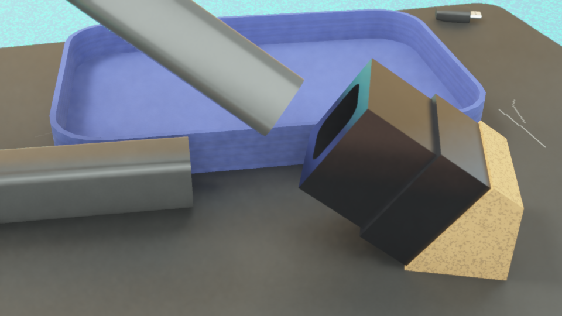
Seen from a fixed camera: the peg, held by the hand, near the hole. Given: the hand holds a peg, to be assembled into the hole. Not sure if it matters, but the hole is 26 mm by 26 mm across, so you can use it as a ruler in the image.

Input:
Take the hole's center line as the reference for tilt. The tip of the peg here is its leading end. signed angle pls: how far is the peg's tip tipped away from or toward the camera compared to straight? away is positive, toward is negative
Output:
-3°

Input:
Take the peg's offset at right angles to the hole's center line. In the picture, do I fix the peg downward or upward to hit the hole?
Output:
Fix it upward in the picture.

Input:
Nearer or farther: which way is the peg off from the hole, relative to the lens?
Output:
Nearer
